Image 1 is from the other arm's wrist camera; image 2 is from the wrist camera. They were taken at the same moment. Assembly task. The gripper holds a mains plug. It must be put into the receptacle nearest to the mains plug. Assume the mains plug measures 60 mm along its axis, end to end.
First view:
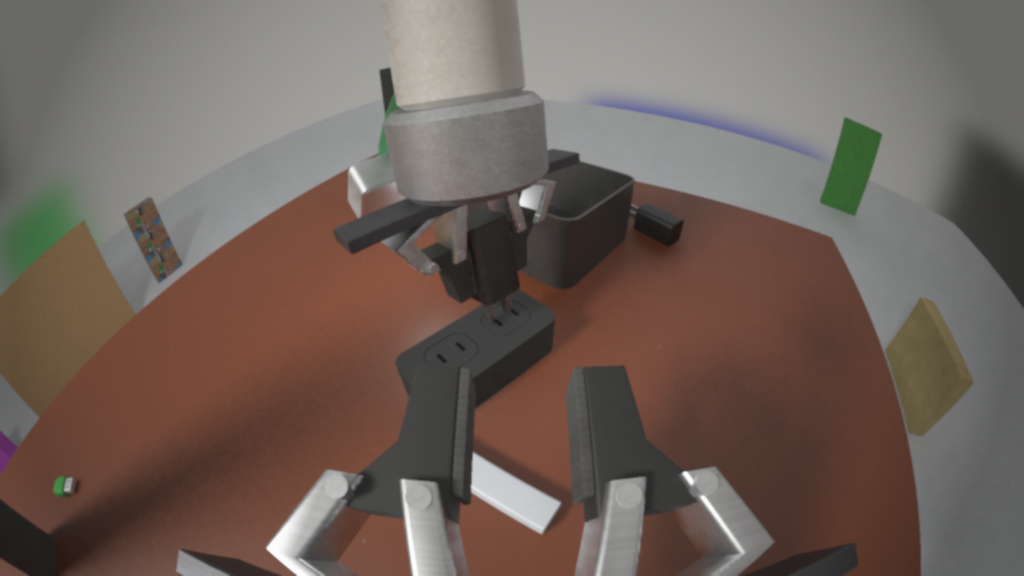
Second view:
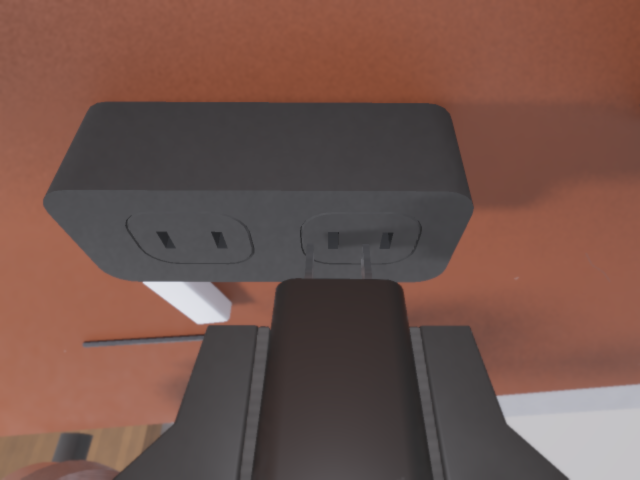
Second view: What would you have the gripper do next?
Swing the mains plug's back end 13° away from the camera, pivoting on its tip. Shift the mains plug 5 mm right. Then push it straight in.
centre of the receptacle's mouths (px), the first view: (506, 317)
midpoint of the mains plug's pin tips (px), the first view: (498, 317)
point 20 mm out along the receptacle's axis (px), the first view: (505, 290)
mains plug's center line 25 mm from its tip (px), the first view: (489, 279)
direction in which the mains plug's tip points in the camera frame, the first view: [0.17, 0.85, 0.49]
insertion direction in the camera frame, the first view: [0.02, 0.78, 0.63]
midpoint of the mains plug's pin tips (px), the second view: (337, 252)
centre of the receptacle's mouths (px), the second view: (359, 240)
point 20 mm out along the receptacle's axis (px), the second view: (363, 320)
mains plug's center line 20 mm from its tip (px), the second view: (338, 324)
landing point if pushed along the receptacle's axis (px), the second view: (337, 240)
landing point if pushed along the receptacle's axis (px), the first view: (499, 321)
